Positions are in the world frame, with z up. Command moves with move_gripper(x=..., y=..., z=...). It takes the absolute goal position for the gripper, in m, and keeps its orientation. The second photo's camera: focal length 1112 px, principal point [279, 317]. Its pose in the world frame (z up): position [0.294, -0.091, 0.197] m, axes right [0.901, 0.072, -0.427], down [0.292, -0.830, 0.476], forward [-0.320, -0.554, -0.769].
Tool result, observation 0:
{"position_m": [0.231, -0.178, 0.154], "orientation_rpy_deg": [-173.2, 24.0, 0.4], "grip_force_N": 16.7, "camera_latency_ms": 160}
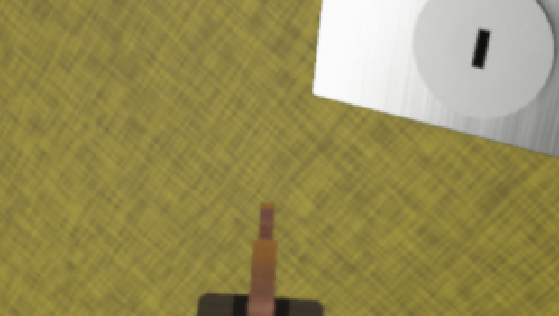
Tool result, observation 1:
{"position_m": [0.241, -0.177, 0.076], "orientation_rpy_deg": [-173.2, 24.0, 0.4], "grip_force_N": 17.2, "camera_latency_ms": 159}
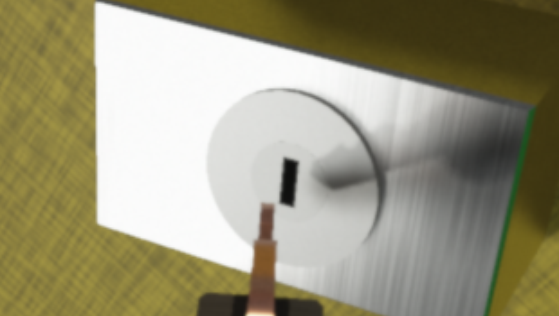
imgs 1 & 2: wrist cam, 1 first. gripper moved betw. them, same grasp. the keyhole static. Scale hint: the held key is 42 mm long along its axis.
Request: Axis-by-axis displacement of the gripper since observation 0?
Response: [0.010, 0.001, -0.078]
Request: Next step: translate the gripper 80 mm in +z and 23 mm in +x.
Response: move_gripper(x=0.264, y=-0.177, z=0.156)
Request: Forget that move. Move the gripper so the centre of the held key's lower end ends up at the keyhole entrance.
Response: move_gripper(x=0.241, y=-0.176, z=0.068)
